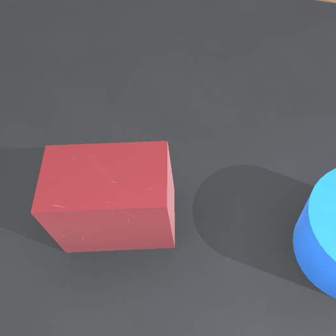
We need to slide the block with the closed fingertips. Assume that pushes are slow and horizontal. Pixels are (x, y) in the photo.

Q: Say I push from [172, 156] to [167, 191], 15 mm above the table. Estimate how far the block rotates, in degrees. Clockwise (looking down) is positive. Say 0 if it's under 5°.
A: 21
